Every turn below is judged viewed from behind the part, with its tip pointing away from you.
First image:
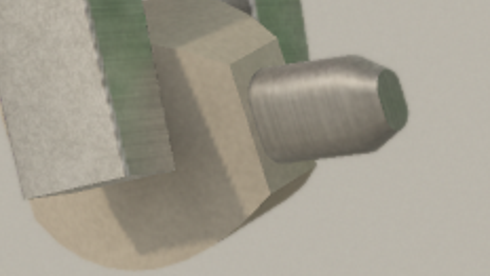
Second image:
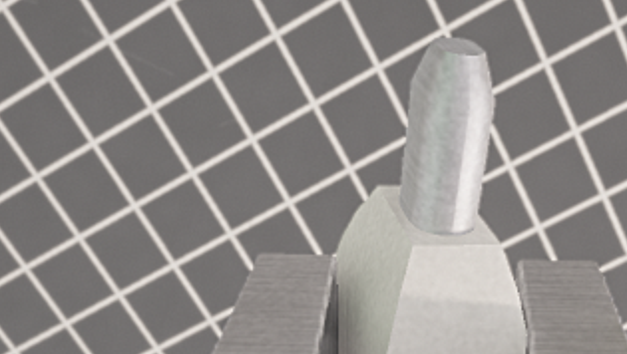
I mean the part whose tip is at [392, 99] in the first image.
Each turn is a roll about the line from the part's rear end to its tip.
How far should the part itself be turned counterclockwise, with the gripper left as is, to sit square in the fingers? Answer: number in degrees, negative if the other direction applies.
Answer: 16.1

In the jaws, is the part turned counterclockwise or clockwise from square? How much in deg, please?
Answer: Clockwise, 16.1°
